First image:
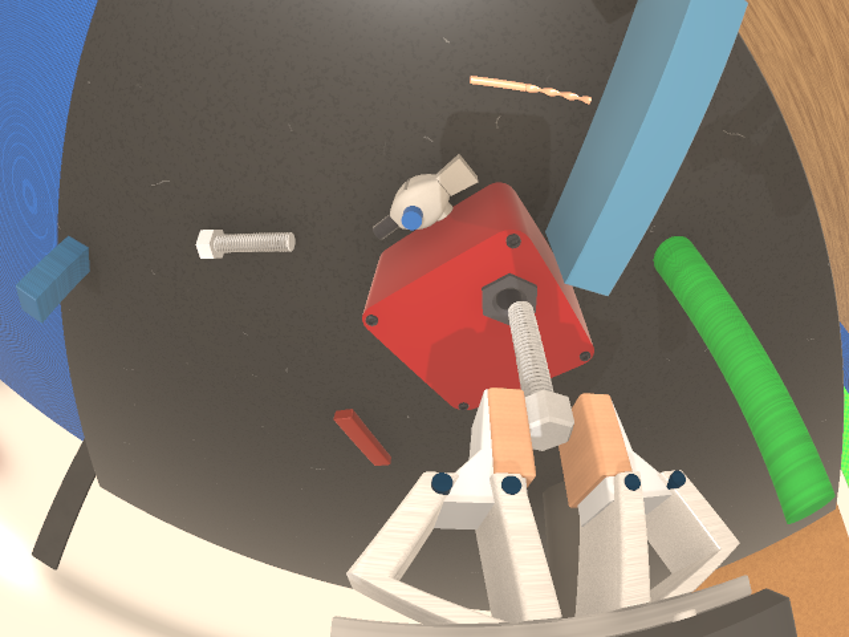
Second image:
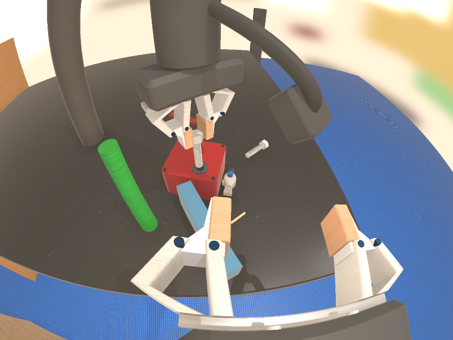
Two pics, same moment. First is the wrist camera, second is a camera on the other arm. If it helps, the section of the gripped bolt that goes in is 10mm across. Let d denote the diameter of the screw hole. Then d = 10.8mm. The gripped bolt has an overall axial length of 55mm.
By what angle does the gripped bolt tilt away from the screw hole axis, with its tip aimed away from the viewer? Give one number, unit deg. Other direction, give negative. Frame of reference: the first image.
-1
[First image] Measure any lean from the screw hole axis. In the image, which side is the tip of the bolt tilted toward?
Left
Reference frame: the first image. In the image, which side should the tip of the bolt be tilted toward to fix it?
Right
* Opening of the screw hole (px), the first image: (509,301)
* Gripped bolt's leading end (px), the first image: (520,310)
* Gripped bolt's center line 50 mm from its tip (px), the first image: (543,423)
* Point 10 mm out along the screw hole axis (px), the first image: (512,318)
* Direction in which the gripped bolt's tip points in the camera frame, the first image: [0.03, -0.67, 0.74]
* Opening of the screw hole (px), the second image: (199,167)
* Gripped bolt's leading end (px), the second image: (199,165)
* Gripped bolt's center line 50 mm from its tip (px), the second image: (195,136)
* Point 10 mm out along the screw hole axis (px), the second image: (199,162)
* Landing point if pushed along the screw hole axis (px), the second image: (199,169)
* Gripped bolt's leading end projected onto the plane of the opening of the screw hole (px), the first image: (517,296)
